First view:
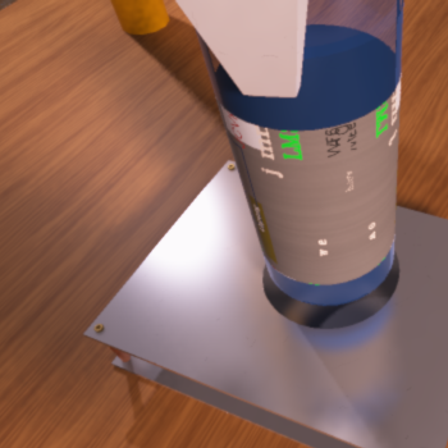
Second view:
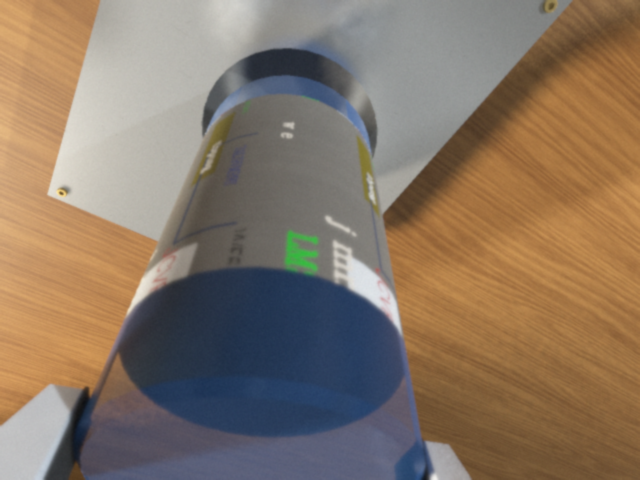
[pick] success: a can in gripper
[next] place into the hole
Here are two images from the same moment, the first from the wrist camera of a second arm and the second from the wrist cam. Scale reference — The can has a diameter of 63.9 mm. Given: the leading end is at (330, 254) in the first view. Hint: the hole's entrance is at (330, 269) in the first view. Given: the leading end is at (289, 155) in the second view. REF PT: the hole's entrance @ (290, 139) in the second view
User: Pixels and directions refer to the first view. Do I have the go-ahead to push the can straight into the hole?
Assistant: Yes. It's lined up and straight, so push it straight in.
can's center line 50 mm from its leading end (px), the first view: (320, 179)
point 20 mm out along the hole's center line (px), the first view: (327, 244)
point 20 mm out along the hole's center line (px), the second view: (287, 164)
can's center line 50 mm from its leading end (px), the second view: (280, 234)
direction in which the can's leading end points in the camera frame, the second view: [0.00, -0.65, 0.76]
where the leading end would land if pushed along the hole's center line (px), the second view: (290, 141)
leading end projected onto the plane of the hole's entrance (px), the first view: (332, 268)
